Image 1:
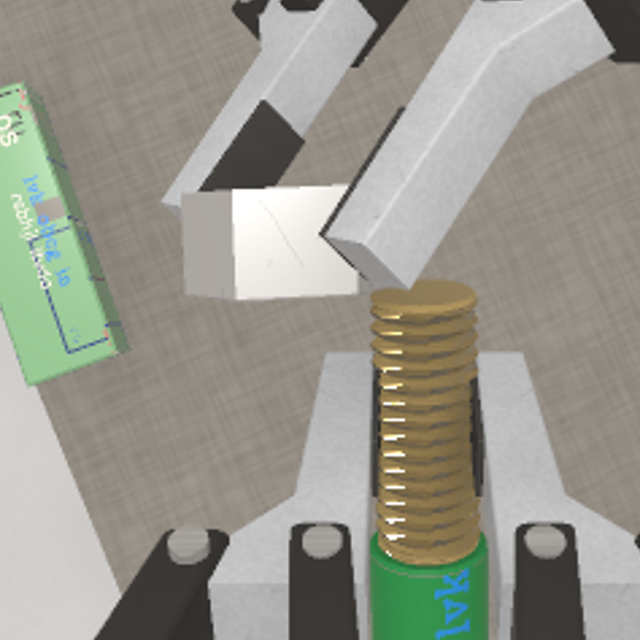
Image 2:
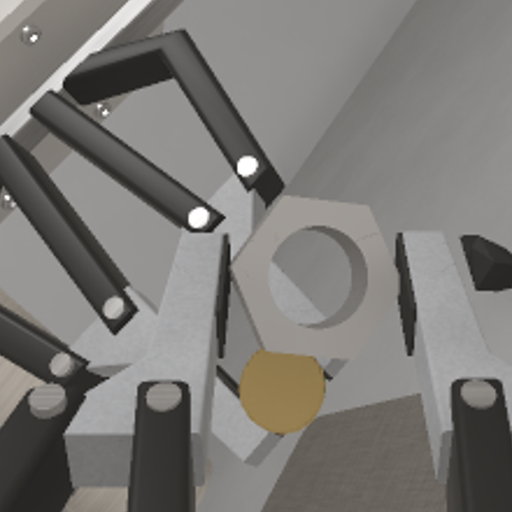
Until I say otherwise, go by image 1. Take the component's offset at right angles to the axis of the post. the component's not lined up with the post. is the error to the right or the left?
to the left
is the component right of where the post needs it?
no
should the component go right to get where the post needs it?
yes
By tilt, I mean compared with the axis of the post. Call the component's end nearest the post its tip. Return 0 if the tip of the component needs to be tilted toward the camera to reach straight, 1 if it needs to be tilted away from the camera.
1
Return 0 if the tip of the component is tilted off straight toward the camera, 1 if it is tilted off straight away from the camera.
0
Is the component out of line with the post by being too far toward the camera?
Yes
